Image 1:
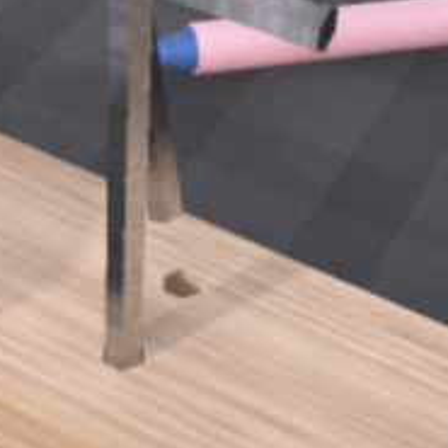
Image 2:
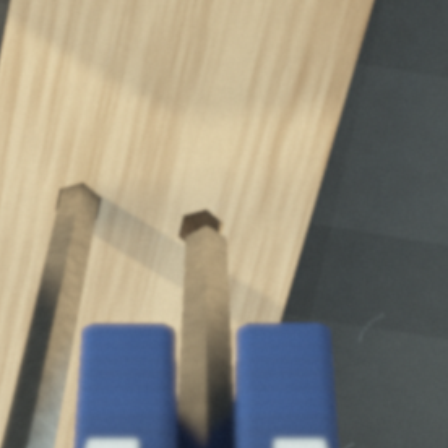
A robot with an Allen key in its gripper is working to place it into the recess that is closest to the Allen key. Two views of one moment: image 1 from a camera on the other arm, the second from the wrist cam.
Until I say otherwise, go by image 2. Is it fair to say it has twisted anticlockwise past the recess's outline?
Yes
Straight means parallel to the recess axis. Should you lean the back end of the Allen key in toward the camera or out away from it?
away
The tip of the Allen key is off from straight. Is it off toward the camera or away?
away
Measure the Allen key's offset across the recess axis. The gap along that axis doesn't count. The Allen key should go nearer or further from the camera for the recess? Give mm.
Further, 3.1 mm.
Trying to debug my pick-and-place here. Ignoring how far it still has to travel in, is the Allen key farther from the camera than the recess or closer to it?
Closer
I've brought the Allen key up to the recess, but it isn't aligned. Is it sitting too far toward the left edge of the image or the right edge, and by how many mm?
The right edge, 0.6 mm
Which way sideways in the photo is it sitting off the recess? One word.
right
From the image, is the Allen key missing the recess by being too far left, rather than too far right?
No
